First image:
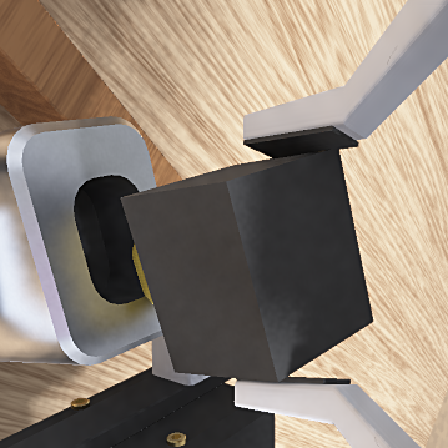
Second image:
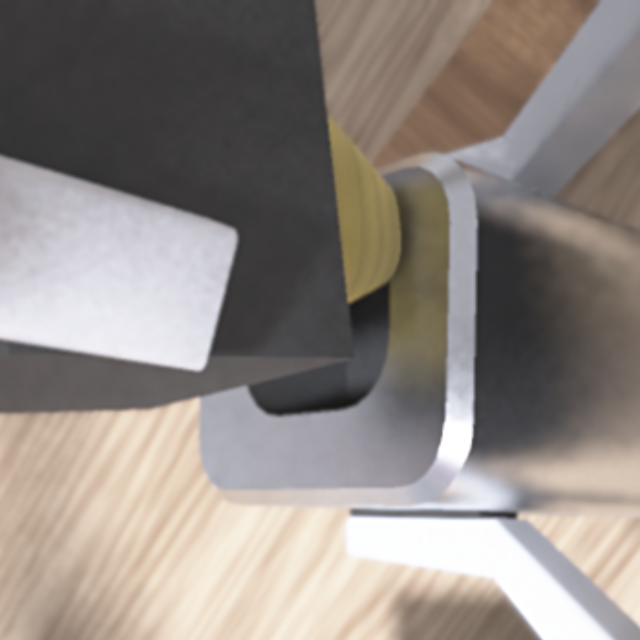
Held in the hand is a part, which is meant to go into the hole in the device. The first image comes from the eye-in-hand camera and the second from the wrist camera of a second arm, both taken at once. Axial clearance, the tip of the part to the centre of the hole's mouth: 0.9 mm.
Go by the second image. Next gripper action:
Swing the part's back end 7° toward the top of the picture, pivoting on its leading end. Roll it 3° clockwise, as seen from its back end. Move the part 10 mm toward the bottom of the picture and 5 mm to the far side. Then guide it straight in.
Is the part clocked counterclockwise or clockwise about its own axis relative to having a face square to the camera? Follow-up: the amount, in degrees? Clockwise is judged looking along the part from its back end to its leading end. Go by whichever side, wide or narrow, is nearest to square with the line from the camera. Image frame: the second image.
17° counterclockwise
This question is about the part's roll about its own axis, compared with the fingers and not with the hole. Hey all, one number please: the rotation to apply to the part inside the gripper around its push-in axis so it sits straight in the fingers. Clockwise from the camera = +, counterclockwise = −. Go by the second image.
25°
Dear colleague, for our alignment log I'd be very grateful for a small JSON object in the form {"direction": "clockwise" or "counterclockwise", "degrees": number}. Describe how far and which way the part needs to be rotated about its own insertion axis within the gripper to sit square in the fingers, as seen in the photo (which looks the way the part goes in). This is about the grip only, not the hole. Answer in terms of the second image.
{"direction": "clockwise", "degrees": 25}
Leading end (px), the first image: [157, 267]
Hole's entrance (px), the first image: [118, 240]
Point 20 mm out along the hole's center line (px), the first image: [190, 234]
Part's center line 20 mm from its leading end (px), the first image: [220, 264]
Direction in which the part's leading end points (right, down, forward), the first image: [-0.78, -0.06, 0.63]
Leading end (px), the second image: [352, 240]
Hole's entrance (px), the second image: [311, 327]
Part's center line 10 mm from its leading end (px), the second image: [270, 231]
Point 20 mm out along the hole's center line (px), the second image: [142, 296]
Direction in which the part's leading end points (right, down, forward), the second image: [0.71, -0.12, 0.69]
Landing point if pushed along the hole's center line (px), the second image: [358, 242]
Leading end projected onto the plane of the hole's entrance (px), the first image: [154, 268]
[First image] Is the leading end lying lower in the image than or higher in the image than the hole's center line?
Lower
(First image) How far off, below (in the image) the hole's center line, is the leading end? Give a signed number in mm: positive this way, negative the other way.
6
